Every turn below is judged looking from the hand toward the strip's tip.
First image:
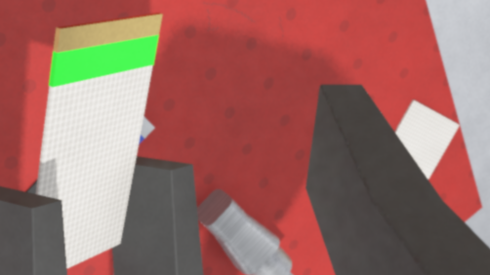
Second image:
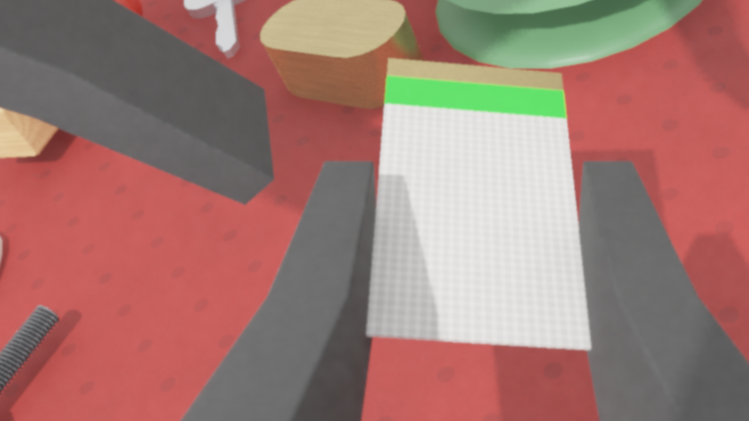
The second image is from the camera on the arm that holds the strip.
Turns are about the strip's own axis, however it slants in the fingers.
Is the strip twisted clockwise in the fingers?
yes
